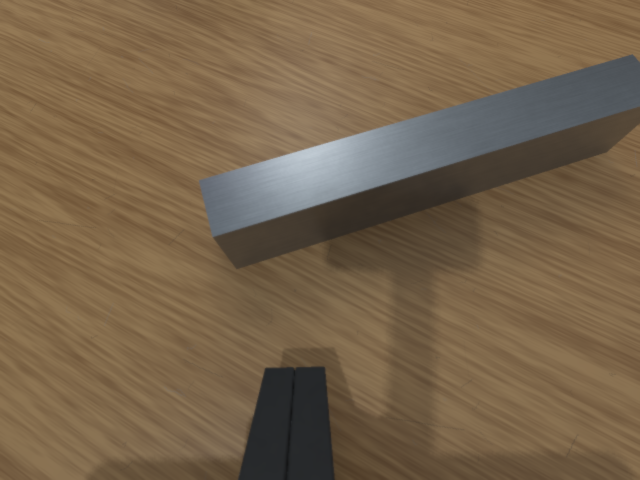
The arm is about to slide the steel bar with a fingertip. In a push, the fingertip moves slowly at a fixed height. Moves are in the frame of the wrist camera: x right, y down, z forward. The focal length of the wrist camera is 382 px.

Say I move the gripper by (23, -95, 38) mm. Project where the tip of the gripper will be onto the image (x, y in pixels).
(359, 105)

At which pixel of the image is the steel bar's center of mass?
(429, 164)

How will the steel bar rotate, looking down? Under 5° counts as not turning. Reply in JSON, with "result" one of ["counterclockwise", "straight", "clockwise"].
{"result": "clockwise"}
